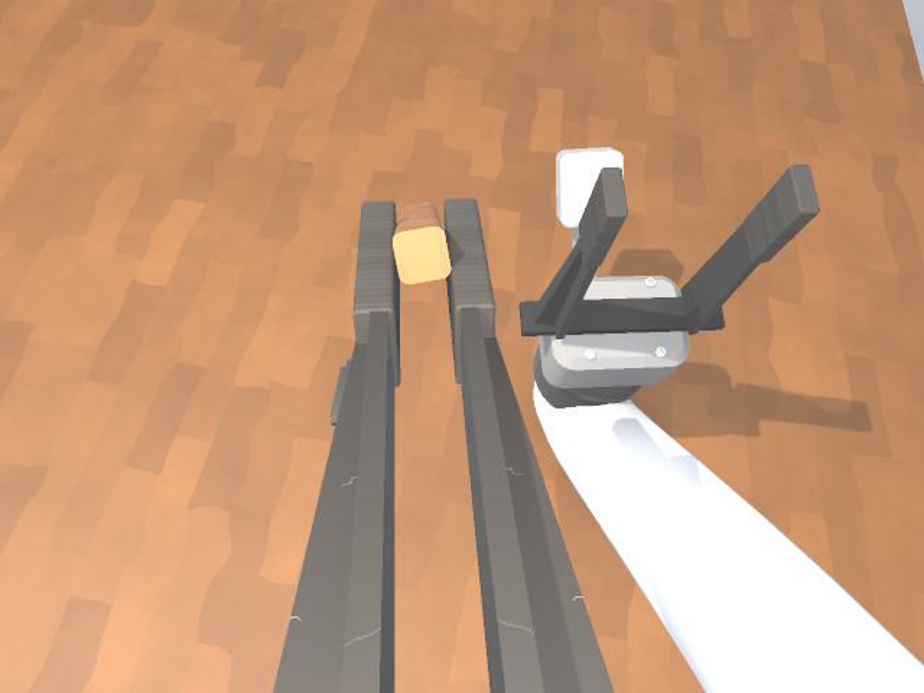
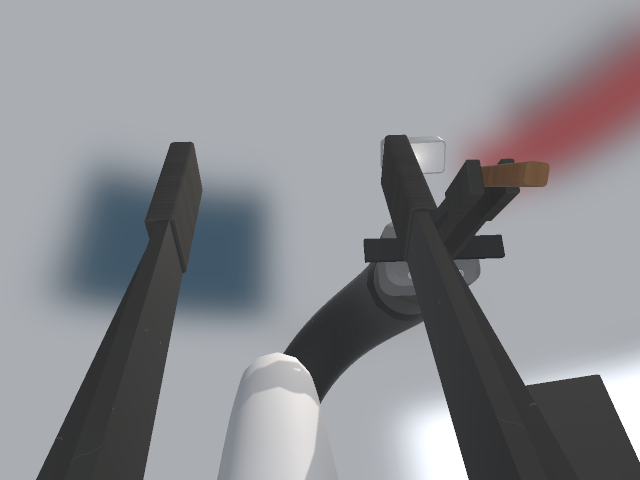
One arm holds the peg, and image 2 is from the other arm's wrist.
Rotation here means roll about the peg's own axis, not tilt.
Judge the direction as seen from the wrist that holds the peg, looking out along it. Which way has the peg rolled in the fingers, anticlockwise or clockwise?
anticlockwise
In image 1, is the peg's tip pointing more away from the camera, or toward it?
away
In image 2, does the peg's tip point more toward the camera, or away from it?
toward
